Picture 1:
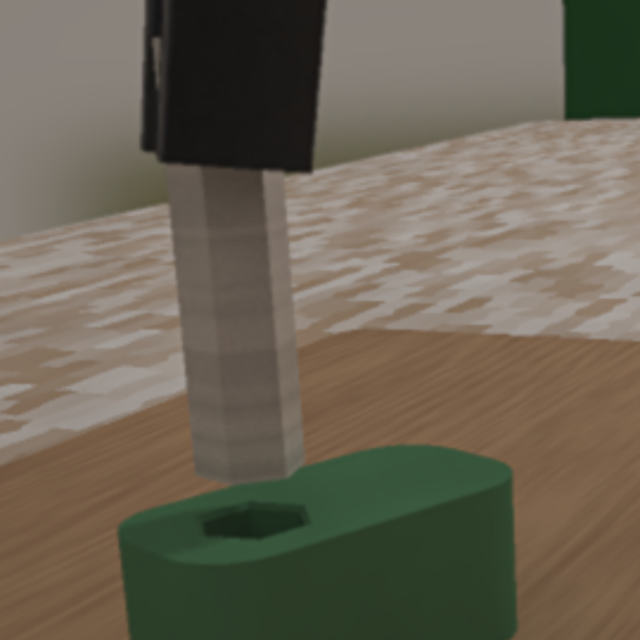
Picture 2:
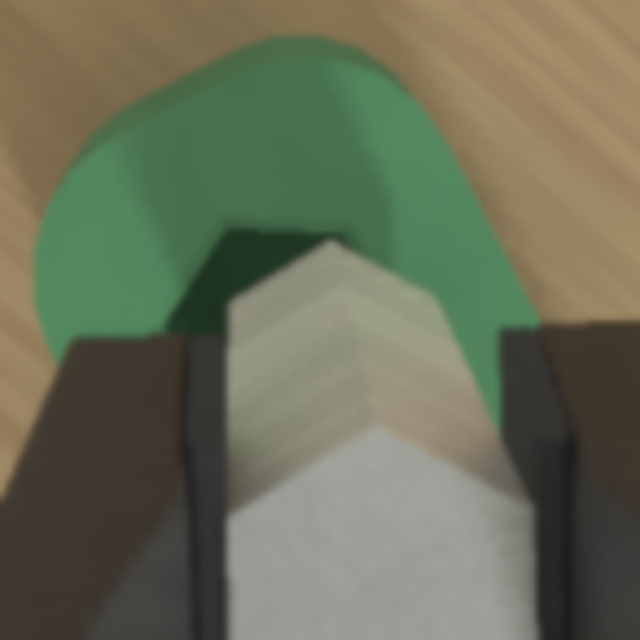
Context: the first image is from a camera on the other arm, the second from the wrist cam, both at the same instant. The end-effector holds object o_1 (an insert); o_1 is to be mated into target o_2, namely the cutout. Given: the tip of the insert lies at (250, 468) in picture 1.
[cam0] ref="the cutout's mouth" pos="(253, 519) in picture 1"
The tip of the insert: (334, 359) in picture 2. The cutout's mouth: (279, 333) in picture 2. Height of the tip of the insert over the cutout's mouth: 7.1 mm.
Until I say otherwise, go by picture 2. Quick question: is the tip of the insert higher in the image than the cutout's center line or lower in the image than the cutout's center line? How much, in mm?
0.7 mm lower
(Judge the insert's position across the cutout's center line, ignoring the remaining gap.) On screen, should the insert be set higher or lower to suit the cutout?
higher
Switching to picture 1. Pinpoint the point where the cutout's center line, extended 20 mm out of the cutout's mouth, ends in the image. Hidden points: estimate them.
(242, 393)
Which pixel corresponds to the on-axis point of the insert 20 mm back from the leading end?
(239, 342)
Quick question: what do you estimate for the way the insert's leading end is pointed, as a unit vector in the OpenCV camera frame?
[0.06, 0.95, 0.30]
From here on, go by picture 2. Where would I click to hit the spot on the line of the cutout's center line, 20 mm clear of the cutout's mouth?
(284, 384)
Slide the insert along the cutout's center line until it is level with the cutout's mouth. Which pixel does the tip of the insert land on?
(330, 342)
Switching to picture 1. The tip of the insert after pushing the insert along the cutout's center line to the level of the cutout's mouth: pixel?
(254, 512)
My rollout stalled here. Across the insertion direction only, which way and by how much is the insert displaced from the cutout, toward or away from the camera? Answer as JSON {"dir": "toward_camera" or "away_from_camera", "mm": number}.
{"dir": "away_from_camera", "mm": 3.9}
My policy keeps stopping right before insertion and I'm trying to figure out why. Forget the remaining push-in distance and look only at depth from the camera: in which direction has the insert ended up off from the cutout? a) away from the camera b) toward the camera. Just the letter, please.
a
